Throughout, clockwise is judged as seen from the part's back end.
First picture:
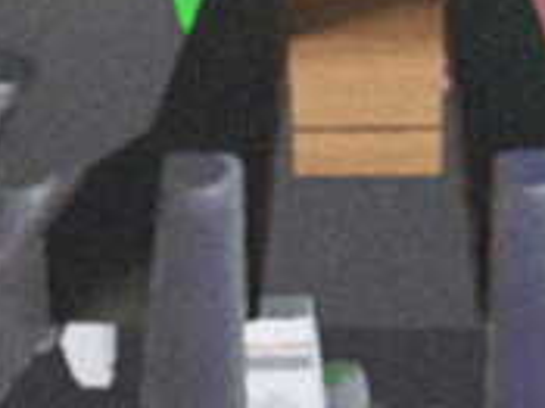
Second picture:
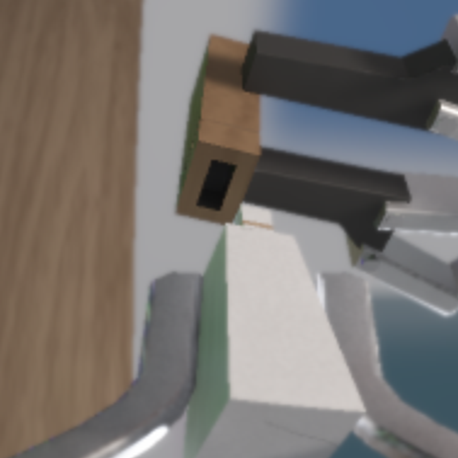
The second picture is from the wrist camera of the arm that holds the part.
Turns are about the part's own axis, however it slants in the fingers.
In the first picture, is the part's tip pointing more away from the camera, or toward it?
Toward
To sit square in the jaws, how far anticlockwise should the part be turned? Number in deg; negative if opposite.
20
